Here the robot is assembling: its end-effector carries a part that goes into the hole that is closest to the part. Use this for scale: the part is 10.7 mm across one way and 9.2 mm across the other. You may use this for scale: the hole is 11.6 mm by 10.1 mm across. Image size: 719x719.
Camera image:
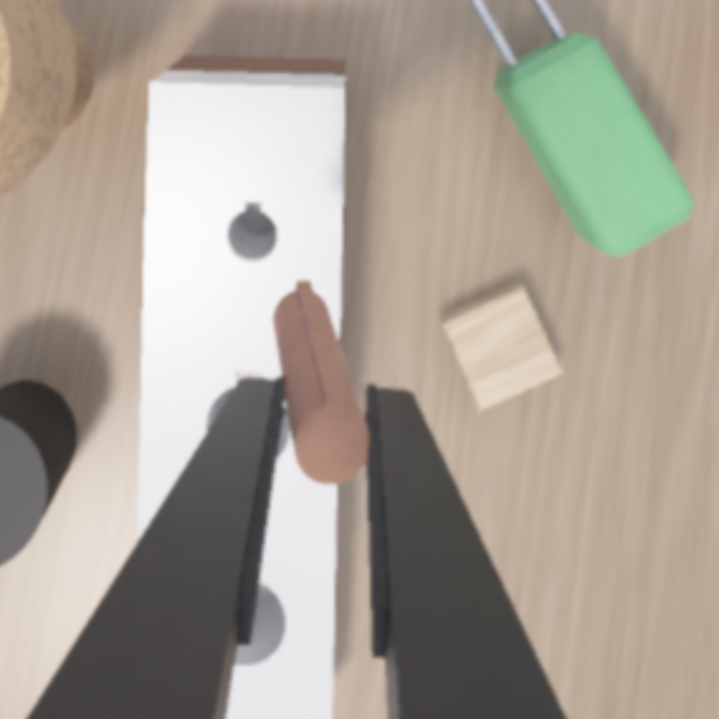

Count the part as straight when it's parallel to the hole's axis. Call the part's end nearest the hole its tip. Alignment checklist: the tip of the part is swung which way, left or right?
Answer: left
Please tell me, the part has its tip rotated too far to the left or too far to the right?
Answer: Too far to the left.
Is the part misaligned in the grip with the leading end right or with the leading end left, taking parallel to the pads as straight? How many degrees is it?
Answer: left, 9°
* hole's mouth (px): [252, 235]
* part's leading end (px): [301, 318]
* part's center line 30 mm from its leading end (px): [326, 421]
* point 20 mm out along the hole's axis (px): [239, 273]
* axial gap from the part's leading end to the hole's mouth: 36.4 mm
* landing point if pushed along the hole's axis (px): [311, 240]
